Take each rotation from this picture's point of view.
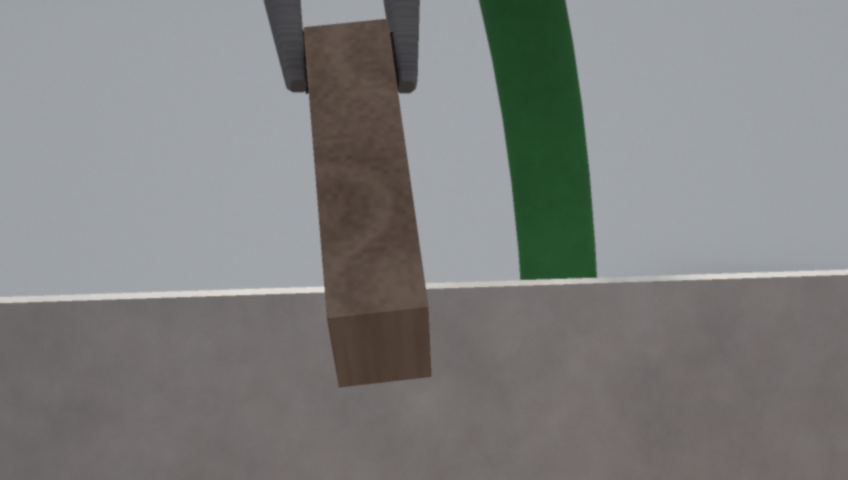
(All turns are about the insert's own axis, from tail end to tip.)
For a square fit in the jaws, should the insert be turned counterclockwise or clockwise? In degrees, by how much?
clockwise, 9°
